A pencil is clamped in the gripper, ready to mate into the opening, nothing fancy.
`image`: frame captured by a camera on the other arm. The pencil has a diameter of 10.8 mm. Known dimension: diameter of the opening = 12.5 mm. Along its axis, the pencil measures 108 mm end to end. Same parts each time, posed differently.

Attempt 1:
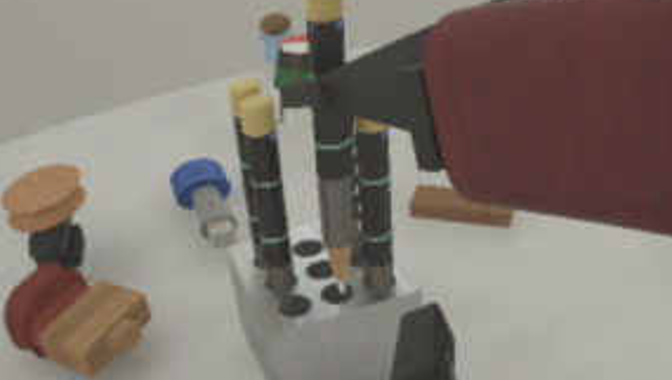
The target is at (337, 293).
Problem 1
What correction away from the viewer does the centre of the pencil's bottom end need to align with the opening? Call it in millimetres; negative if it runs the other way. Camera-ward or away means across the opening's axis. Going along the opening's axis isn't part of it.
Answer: 3.0
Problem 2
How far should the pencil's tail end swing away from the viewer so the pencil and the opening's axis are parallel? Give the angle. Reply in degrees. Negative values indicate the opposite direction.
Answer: -1
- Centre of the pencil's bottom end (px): (341, 292)

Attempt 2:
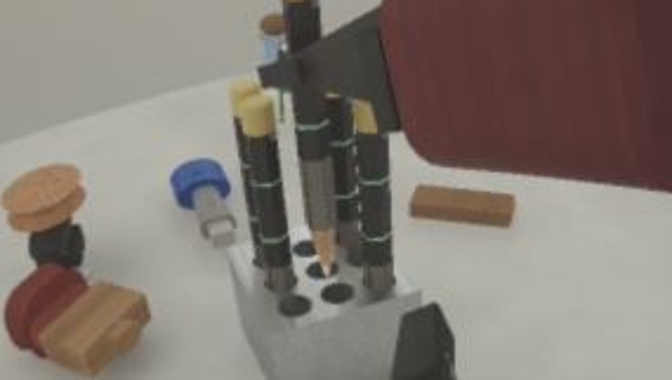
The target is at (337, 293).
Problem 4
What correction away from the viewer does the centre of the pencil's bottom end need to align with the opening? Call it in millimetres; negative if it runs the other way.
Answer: 1.6
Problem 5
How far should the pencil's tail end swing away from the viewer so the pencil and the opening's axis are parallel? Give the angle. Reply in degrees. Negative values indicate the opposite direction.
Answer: -1
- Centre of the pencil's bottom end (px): (327, 276)

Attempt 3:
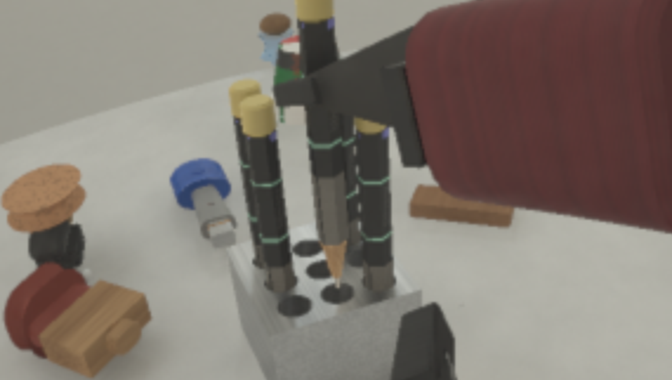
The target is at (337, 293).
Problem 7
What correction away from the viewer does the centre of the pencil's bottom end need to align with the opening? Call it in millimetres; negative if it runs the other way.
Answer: 0.1
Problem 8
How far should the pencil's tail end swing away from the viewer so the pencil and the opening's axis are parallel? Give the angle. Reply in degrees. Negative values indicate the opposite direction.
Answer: 0
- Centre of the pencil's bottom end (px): (338, 287)

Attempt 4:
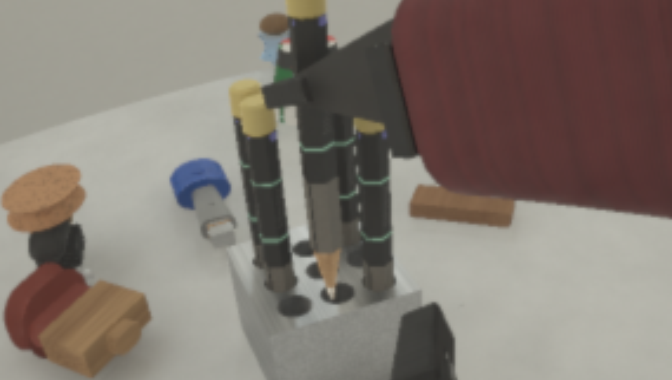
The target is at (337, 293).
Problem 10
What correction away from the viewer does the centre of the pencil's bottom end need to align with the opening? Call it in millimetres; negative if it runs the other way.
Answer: 11.6
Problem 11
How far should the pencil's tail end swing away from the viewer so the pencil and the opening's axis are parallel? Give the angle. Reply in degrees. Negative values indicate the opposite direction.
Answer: 0
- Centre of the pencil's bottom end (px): (331, 297)

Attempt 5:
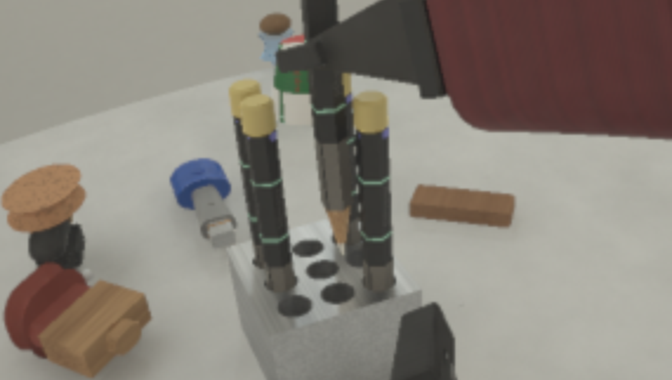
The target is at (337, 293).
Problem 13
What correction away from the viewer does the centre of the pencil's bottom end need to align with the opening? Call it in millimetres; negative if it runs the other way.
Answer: -8.2
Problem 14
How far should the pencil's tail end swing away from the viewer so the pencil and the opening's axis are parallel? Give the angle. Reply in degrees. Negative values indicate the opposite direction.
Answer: 2
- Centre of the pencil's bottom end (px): (342, 253)

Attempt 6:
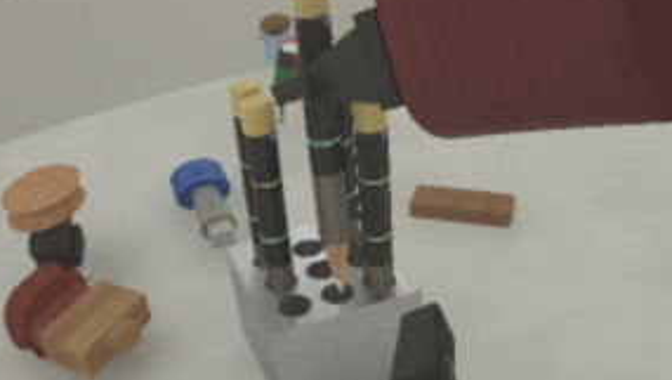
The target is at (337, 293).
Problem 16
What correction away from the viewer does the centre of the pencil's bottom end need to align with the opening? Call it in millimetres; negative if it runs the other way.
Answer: 2.2
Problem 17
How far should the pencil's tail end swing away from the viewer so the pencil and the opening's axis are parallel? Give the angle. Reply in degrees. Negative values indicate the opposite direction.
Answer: -3
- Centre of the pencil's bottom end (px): (341, 290)

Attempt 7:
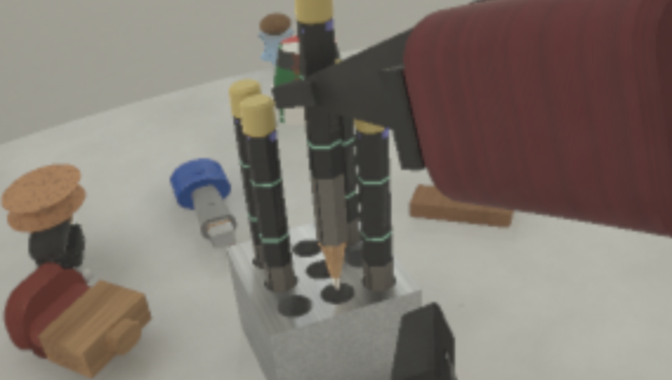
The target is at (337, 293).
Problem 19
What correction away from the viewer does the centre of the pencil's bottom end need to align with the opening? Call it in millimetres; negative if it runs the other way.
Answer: 0.0
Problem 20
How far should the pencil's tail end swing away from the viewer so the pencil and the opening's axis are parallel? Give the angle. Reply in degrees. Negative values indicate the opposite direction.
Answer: 0
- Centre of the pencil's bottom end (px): (337, 288)

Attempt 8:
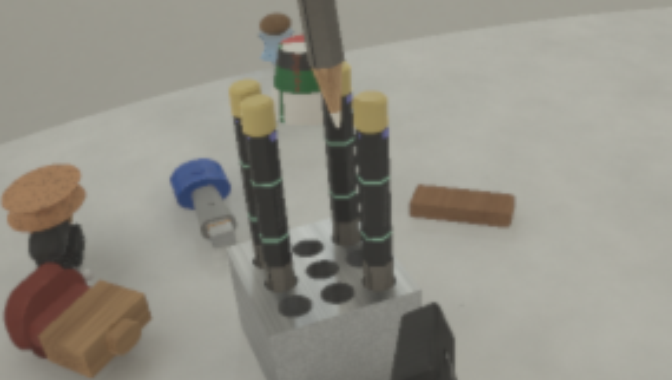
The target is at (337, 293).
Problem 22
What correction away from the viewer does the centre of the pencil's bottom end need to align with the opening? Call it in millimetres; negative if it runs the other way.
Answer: 1.6
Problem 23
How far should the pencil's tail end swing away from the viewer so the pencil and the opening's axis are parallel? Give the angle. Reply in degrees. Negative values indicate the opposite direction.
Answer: -2
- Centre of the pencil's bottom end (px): (338, 126)
